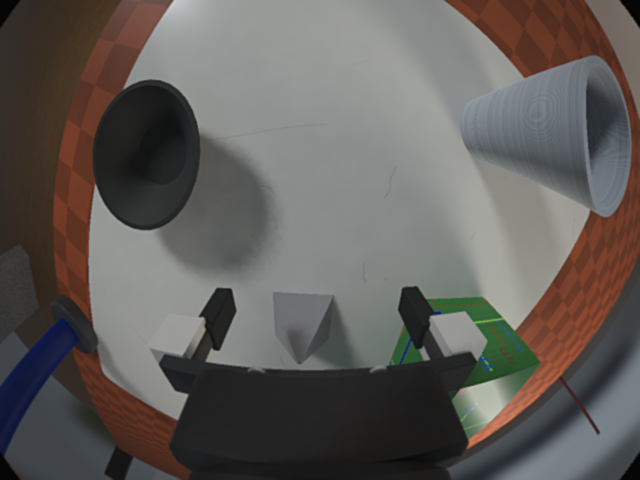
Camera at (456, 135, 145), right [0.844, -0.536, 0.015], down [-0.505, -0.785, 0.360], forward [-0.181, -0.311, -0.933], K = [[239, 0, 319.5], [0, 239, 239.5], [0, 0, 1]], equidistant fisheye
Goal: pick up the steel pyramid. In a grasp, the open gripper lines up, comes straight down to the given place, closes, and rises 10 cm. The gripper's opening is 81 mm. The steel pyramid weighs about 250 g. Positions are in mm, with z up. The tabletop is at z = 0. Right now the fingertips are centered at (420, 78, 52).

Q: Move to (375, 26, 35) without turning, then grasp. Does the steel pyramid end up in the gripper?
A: No

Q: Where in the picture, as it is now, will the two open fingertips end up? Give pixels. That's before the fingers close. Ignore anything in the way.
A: (246, 361) and (360, 363)
